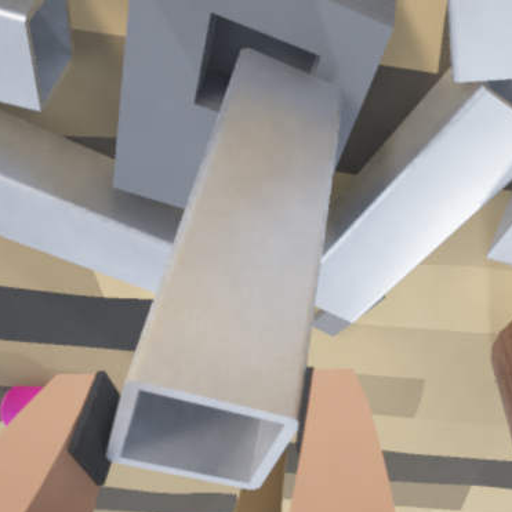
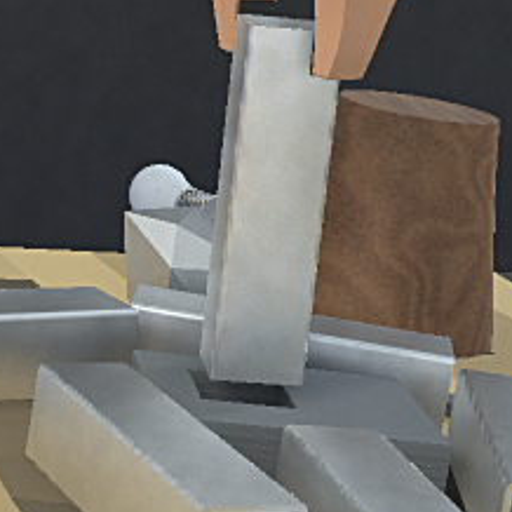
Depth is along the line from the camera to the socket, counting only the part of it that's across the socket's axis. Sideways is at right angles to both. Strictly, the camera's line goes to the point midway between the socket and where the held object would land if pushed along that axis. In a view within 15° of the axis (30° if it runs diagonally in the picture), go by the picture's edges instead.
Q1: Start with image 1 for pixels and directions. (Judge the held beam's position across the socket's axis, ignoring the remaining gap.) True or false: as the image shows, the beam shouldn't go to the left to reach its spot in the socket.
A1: False
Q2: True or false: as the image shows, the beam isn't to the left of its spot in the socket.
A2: True
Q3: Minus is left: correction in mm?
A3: -9 mm
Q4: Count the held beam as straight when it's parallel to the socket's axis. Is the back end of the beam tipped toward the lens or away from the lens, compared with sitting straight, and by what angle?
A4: Toward the lens, 2.8°
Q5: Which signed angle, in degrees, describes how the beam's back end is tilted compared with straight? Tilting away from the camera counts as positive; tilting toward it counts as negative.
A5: -2.8°
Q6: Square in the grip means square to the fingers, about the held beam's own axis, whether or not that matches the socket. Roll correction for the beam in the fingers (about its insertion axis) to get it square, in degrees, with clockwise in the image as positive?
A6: -27.5°
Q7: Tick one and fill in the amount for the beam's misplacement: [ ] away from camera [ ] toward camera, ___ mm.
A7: Away from camera, 4 mm
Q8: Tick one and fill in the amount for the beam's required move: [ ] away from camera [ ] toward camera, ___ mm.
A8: Toward camera, 4 mm
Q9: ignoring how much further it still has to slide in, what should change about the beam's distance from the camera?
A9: make it closer
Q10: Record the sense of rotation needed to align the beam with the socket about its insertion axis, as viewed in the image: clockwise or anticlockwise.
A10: anticlockwise
